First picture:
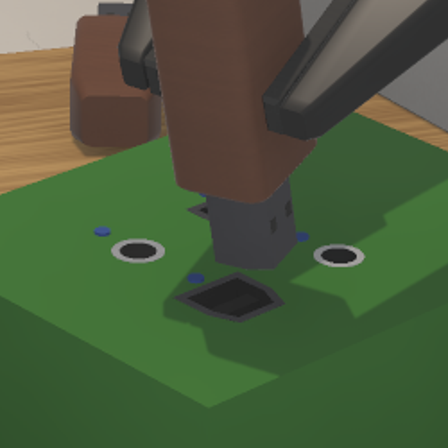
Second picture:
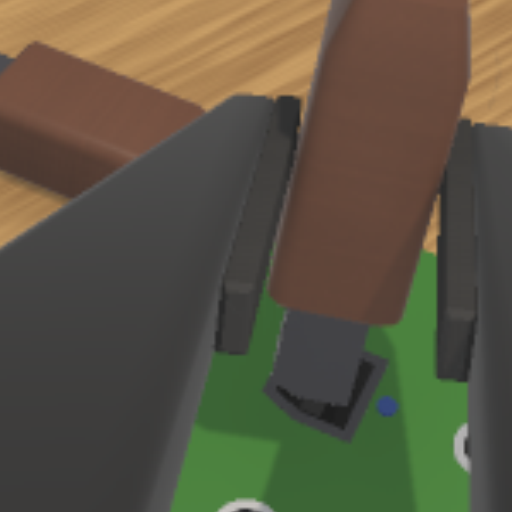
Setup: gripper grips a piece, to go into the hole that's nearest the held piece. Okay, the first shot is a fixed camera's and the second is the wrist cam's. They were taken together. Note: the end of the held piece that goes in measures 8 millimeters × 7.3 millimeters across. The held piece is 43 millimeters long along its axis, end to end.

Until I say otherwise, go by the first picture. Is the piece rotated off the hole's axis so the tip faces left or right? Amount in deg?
Right, 8.3 degrees
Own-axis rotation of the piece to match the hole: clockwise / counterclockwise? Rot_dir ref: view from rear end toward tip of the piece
Clockwise
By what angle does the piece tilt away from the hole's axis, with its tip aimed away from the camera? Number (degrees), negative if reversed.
+8.7
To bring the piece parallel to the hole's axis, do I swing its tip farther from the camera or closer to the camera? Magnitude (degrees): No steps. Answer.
Closer, 8.7 degrees
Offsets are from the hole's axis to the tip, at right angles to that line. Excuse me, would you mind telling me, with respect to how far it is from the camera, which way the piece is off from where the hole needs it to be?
Too far from the camera
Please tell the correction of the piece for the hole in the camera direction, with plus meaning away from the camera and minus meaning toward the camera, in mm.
-2.0 mm
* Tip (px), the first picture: (259, 251)
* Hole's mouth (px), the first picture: (234, 298)
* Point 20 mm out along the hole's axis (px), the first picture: (238, 142)
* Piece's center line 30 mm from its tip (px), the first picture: (228, 29)
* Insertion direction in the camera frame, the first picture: [-0.02, 0.86, 0.51]
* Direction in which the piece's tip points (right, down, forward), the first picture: [0.12, 0.77, 0.63]
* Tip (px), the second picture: (311, 371)
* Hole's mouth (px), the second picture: (323, 381)
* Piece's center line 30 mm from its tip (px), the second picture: (381, 102)
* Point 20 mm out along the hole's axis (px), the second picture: (352, 242)
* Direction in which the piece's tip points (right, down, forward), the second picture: [-0.23, 0.89, 0.39]
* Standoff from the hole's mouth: 5.3 mm
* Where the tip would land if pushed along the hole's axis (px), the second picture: (304, 406)
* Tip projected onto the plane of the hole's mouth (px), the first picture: (258, 291)
